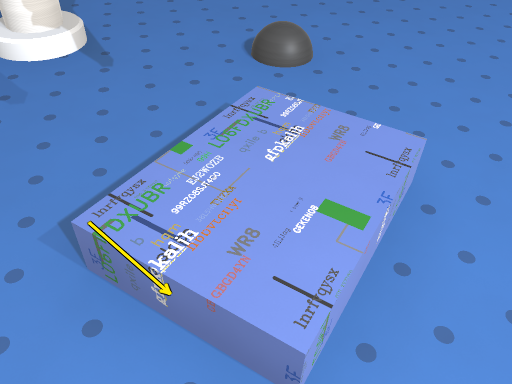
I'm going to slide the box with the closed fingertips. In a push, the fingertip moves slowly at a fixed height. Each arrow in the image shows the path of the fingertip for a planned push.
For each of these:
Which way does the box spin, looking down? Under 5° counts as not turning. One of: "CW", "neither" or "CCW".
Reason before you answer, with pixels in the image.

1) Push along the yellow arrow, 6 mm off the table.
Center of mass: (271, 198)
Path: (89, 223) to (169, 293)
Looking along the push, its line passes 76 mm right of the center of mass.
Pushing on the right turns it counterclockwise.
Answer: CCW
